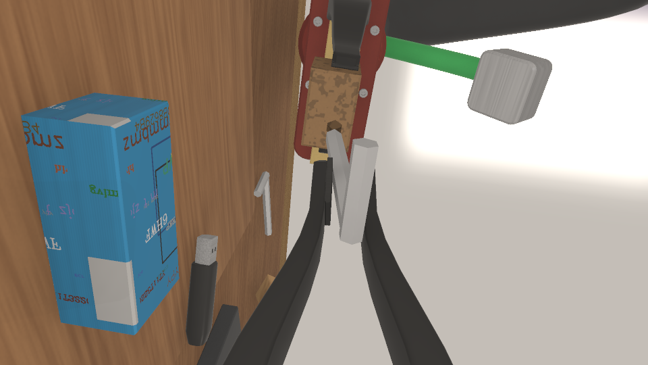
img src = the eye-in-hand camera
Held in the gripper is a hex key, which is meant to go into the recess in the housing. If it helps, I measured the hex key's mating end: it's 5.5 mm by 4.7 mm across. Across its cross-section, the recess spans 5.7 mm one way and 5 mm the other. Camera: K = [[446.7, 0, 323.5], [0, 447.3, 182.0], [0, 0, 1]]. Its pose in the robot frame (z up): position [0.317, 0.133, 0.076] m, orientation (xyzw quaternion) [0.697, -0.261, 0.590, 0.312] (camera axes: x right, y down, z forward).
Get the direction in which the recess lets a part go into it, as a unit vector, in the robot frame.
[0.92, -0.39, -0.11]

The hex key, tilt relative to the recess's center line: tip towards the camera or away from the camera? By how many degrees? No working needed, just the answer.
towards, 1°

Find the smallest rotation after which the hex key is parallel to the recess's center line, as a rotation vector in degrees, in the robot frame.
[-2, -5, -1]

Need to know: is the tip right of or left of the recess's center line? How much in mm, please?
0.0 mm

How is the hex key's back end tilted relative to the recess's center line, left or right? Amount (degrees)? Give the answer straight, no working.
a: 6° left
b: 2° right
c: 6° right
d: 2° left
c
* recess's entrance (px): [334, 127]
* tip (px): [333, 136]
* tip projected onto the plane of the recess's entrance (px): [334, 127]
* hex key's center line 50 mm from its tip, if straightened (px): [327, 212]
